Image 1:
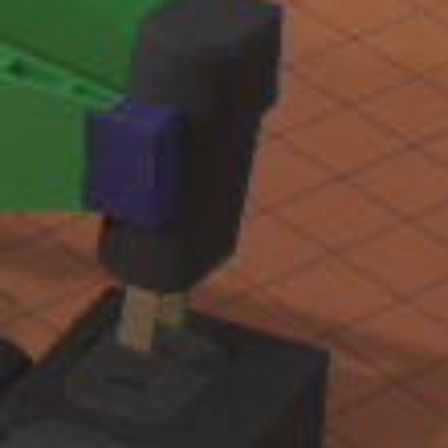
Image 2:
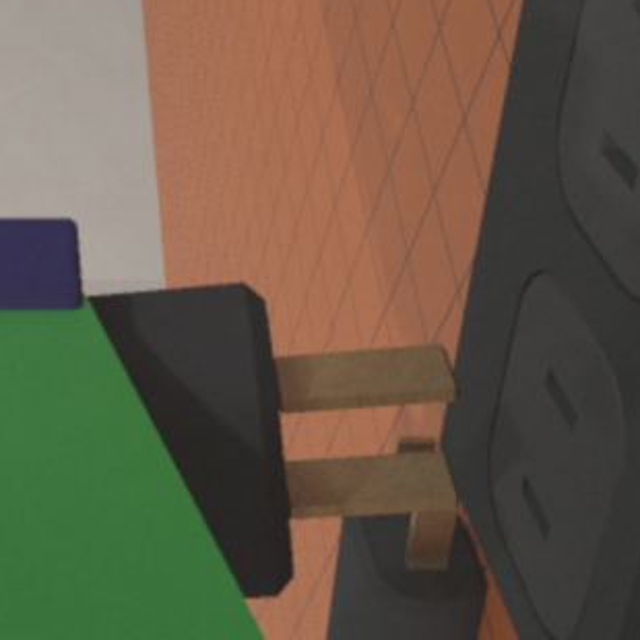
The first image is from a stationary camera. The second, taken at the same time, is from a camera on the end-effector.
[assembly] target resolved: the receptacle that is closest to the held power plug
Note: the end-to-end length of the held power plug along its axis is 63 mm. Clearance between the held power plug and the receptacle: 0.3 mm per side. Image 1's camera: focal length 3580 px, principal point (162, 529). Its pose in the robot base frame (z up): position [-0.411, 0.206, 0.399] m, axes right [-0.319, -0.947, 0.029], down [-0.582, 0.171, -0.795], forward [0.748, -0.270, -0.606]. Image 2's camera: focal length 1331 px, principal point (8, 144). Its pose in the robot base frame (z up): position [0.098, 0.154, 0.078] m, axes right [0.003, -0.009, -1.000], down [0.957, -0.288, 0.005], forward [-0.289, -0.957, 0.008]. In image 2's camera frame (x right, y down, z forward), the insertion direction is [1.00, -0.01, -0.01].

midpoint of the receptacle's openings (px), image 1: (146, 366)
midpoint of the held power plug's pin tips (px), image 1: (150, 335)
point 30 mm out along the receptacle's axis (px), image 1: (151, 225)
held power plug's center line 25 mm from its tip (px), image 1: (173, 211)
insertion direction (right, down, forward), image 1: [-0.03, 0.79, 0.61]
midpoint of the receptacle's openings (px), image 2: (547, 454)
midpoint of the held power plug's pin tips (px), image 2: (452, 426)
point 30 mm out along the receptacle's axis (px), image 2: (217, 455)
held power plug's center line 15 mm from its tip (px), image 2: (286, 438)
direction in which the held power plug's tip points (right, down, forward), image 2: [0.98, -0.11, -0.15]
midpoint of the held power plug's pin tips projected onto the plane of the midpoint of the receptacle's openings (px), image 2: (545, 426)
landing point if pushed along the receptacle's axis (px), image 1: (148, 374)
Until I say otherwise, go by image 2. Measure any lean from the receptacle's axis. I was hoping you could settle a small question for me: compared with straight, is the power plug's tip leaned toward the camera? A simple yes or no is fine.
Yes
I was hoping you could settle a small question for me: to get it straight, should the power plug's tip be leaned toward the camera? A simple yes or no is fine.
No
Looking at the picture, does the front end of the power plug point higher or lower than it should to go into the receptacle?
higher
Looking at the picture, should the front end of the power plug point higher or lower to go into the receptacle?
lower
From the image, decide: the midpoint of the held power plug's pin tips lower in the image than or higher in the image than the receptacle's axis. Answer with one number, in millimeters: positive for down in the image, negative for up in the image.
-2.5
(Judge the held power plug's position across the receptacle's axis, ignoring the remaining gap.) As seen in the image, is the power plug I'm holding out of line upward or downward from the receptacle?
upward
